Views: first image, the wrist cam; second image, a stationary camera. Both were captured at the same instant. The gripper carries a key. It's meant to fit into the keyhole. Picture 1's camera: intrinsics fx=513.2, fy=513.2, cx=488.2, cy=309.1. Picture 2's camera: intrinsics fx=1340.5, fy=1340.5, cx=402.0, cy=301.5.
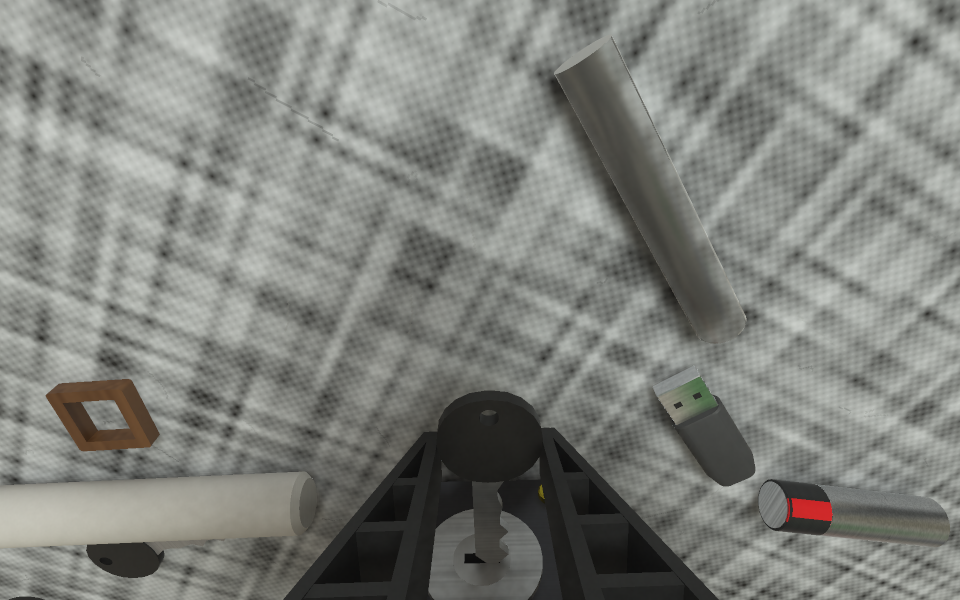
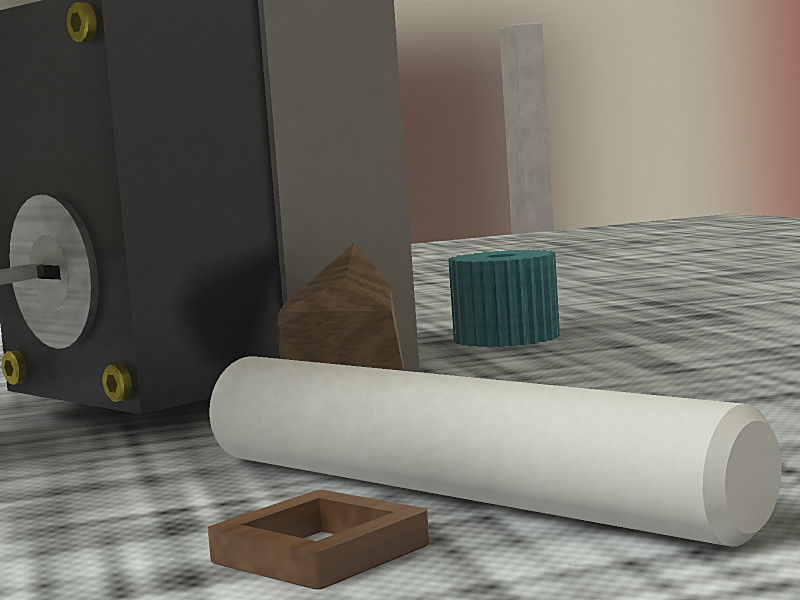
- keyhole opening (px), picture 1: [482, 558]
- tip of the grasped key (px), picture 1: [492, 559]
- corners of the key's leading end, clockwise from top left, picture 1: [487, 555], [497, 555], [497, 563], [487, 563]
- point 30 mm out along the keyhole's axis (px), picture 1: [477, 469]
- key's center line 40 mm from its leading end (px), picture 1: [489, 429]
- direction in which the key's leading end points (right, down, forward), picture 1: [0.02, 0.89, 0.45]
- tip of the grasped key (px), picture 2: [40, 269]
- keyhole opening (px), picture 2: [48, 272]
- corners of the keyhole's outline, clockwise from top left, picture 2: [36, 264], [59, 265], [61, 279], [37, 278]
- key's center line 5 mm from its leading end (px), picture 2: [16, 273]
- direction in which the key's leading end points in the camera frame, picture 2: [0.71, -0.18, 0.68]
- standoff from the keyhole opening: 0 mm
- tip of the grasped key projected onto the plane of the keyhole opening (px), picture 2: [41, 269]
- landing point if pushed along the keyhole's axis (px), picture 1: [492, 559]
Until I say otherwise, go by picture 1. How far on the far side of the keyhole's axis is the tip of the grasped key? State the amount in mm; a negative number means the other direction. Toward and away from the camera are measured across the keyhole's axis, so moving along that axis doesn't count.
-1
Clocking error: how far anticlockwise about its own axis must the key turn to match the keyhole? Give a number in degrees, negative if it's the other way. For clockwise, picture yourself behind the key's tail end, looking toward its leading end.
-1
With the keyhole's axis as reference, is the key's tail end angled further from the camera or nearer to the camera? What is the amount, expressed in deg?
further, 3°
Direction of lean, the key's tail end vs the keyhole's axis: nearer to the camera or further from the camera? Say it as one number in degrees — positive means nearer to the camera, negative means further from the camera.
-3
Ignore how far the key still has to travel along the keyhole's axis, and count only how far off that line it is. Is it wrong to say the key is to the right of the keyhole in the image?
No
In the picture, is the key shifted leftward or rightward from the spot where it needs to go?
It's shifted rightward.
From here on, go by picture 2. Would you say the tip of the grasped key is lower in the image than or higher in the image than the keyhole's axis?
higher
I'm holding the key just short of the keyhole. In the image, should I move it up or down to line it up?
down
